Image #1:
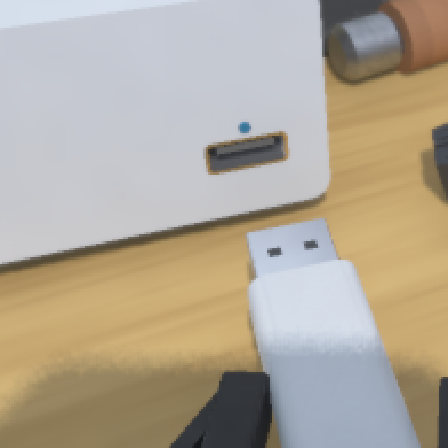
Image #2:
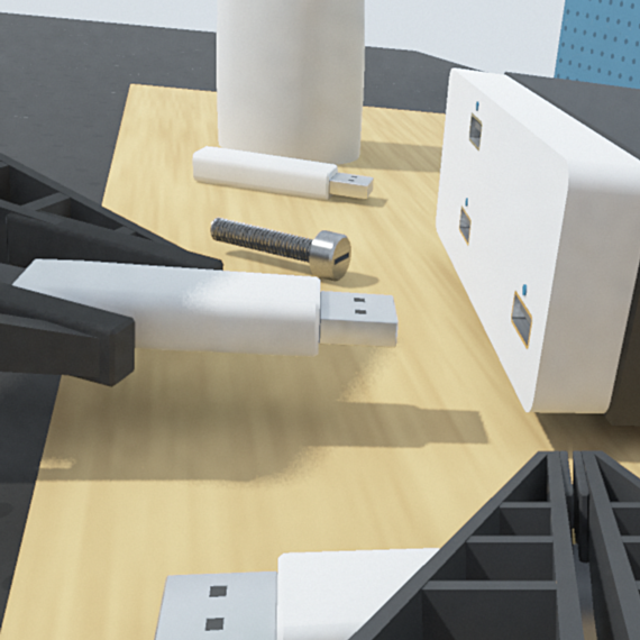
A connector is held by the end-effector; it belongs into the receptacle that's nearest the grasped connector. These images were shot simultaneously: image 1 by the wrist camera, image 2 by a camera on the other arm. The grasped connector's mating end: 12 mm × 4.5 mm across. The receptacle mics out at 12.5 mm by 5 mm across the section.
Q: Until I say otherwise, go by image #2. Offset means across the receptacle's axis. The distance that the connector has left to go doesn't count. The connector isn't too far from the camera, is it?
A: No, it isn't.

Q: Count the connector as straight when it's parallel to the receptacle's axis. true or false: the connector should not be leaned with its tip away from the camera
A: false

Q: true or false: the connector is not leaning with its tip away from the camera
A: true

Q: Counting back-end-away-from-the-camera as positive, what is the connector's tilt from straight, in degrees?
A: 2 degrees

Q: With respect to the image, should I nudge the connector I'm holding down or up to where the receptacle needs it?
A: up
